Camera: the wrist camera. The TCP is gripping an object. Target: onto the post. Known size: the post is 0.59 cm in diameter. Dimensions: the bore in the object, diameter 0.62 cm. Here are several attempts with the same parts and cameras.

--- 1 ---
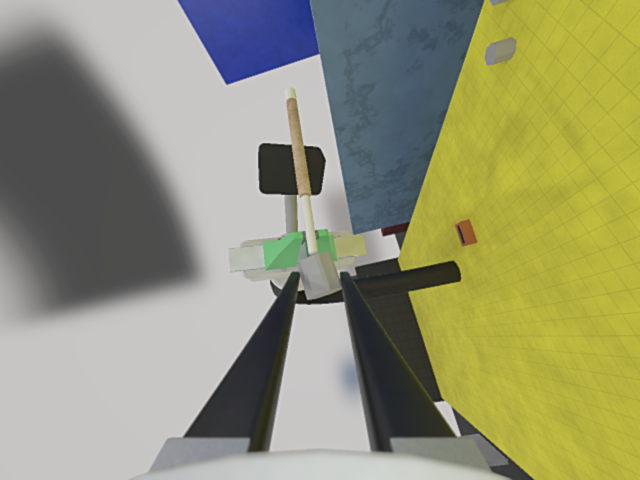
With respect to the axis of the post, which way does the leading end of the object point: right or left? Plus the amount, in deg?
Left, 9.8°
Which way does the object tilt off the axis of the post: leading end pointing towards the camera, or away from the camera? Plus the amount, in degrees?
Towards, 0.6°
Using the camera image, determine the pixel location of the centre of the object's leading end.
(314, 259)
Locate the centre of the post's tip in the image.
(313, 254)
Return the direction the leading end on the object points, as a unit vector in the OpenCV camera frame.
[-0.31, -0.90, 0.31]

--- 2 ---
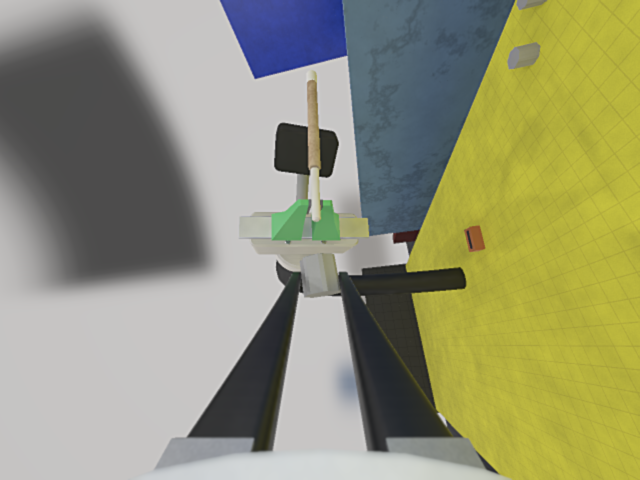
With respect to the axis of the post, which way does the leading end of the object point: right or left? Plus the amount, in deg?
Left, 6.6°
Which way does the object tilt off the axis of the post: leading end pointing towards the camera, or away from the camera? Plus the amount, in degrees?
Away, 0.2°
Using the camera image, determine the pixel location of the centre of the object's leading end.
(317, 258)
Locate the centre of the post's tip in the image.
(316, 220)
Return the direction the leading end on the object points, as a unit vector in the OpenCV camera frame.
[-0.15, -0.93, 0.34]

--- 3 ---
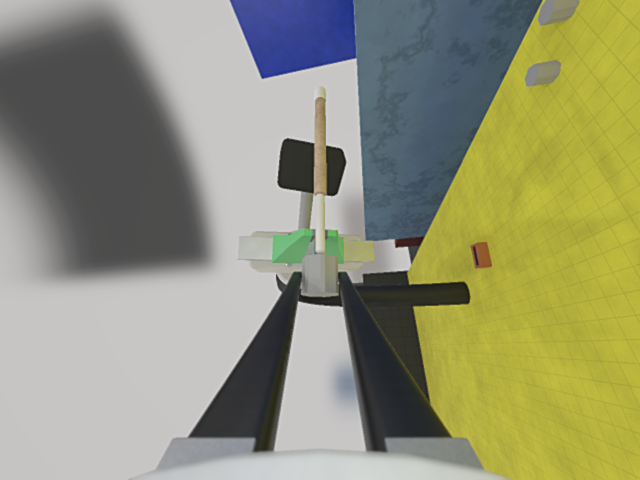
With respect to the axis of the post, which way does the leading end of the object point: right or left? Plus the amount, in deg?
0.0°
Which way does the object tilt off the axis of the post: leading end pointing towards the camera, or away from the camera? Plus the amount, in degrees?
0.0°
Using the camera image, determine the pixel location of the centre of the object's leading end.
(320, 258)
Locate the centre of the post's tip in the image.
(320, 253)
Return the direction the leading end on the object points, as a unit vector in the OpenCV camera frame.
[0.00, -0.94, 0.34]

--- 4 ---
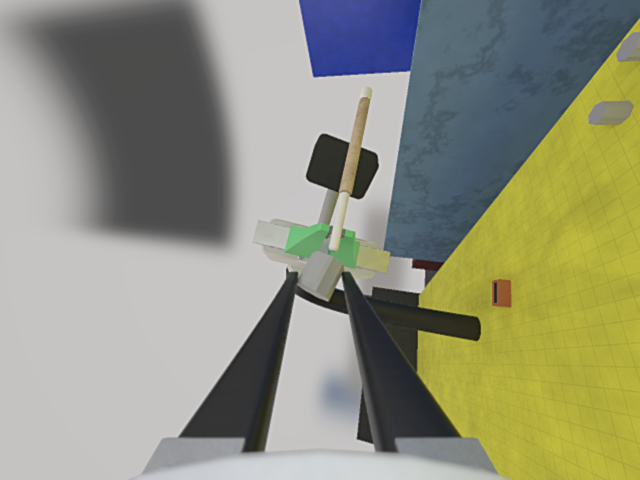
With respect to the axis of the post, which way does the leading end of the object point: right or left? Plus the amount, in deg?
Right, 15.3°
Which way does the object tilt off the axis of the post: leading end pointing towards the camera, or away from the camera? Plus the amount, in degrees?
0.0°
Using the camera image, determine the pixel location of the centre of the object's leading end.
(329, 260)
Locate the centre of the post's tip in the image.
(332, 250)
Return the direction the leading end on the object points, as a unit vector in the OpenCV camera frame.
[0.47, -0.83, 0.32]

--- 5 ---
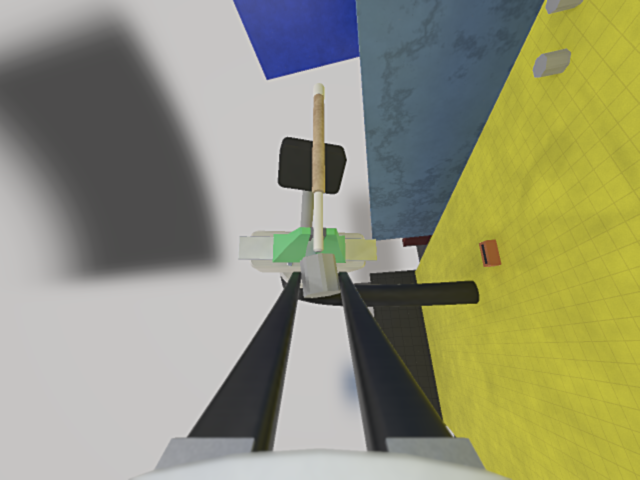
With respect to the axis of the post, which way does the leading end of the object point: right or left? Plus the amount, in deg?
Left, 8.1°
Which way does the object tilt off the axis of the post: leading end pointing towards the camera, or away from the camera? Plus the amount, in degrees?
Away, 0.3°
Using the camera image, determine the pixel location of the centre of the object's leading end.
(317, 258)
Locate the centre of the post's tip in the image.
(318, 251)
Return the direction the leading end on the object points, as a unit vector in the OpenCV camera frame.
[-0.14, -0.93, 0.34]

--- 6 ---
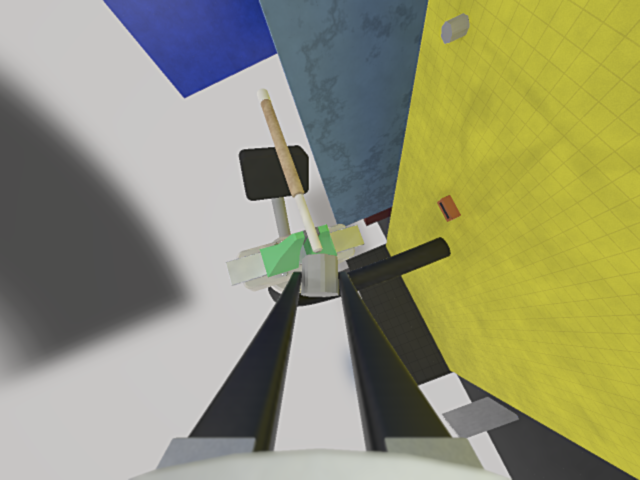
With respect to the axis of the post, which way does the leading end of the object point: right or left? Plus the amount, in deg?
Right, 18.7°
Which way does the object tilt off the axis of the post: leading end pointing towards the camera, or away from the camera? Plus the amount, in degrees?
Away, 2.4°
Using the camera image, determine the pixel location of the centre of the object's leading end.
(320, 258)
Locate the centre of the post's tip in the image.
(318, 251)
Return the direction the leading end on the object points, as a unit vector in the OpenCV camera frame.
[0.00, -0.94, 0.34]

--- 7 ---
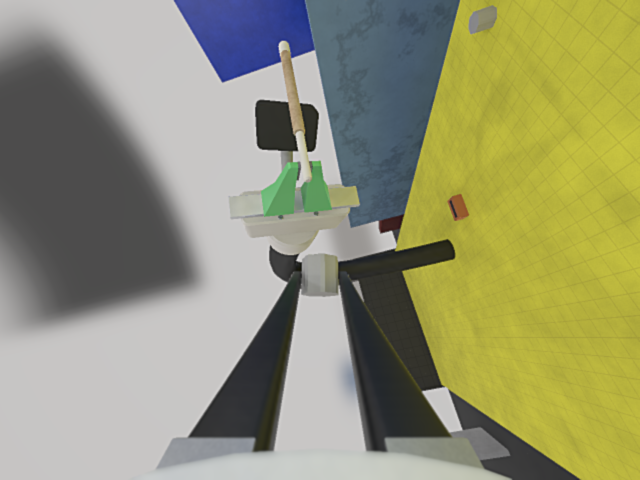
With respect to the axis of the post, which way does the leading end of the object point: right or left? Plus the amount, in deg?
Right, 9.7°
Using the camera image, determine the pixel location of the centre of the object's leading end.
(320, 258)
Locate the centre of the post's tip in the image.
(308, 180)
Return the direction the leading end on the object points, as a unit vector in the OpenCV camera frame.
[0.00, -0.94, 0.34]

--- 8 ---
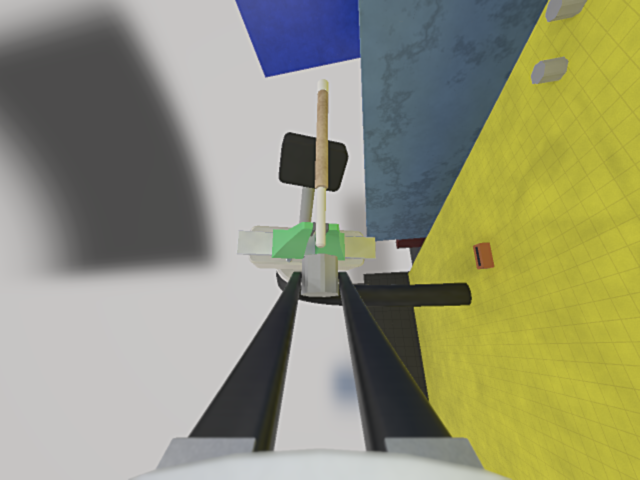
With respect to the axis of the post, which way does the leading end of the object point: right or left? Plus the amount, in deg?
Left, 0.9°
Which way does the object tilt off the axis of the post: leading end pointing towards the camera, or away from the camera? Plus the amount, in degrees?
0.0°
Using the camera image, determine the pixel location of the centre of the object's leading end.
(320, 258)
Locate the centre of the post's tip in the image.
(320, 246)
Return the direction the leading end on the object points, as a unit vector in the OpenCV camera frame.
[0.00, -0.94, 0.34]
